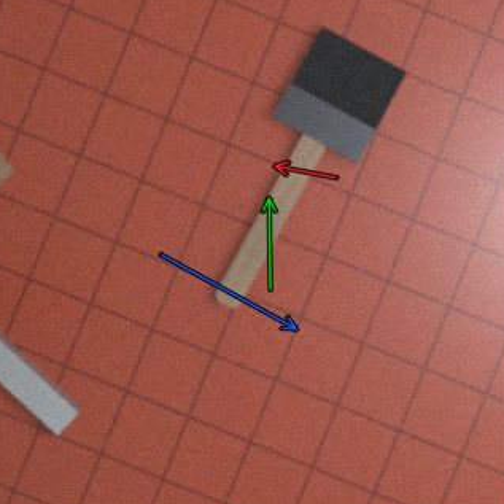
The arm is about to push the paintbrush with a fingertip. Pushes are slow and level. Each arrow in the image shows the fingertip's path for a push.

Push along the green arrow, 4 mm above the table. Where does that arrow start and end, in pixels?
From (270, 289) to (269, 198)

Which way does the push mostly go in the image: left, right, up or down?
up

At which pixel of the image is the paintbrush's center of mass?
(314, 140)

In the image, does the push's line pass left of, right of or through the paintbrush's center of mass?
Left of it

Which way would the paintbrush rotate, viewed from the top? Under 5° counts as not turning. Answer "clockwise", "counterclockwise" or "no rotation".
clockwise
